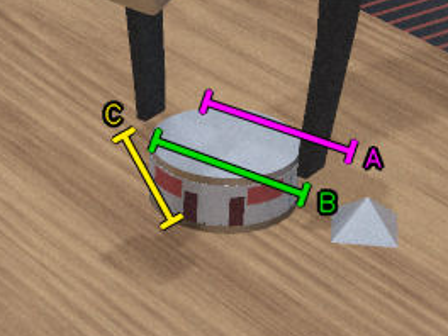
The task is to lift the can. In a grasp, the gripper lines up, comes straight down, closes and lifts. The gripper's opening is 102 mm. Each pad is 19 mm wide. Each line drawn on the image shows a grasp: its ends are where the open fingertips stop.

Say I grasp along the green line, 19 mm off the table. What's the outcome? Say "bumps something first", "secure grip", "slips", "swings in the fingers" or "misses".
secure grip
